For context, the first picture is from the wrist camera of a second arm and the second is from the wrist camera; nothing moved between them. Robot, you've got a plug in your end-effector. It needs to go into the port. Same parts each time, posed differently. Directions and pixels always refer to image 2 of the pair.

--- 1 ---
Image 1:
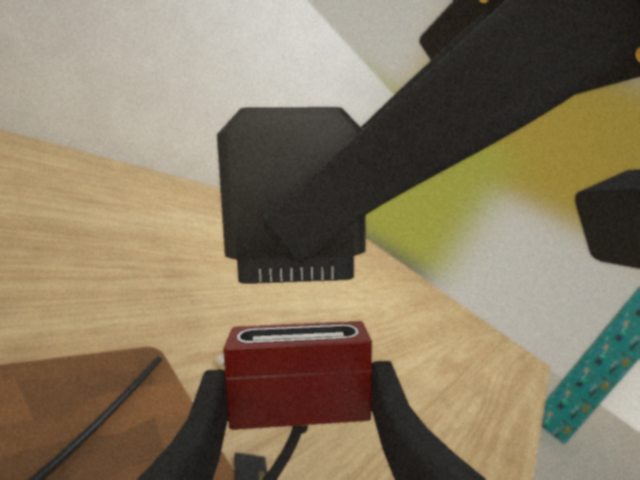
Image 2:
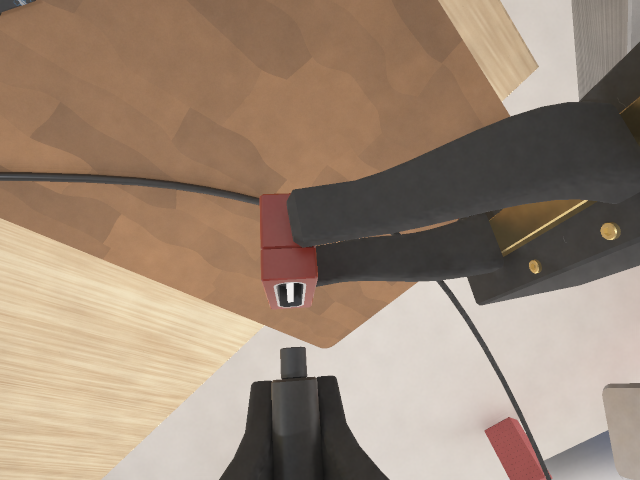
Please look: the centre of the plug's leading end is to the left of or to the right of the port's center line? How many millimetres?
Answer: 0.0 mm
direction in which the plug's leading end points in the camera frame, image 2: [-0.07, -0.93, 0.36]

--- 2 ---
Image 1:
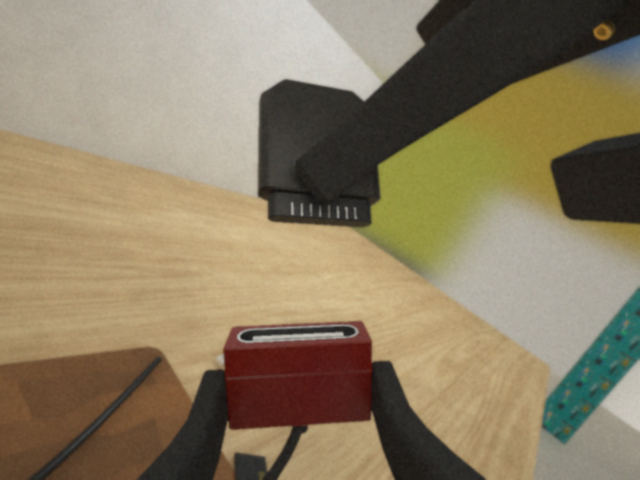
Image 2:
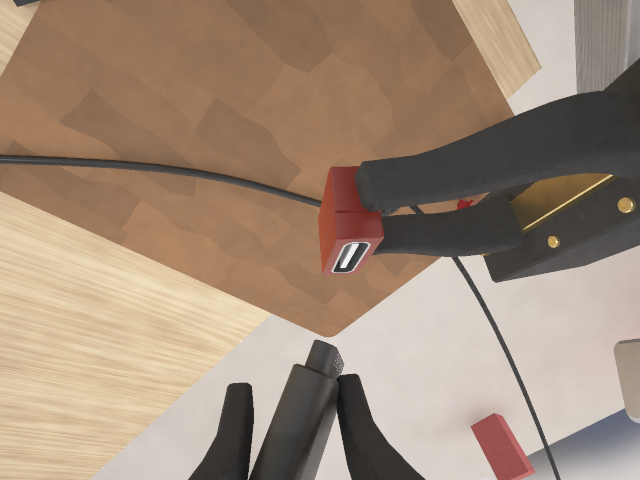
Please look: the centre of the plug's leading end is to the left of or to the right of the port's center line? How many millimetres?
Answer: 8.1 mm left
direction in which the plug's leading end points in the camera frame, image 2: [0.36, -0.85, 0.38]
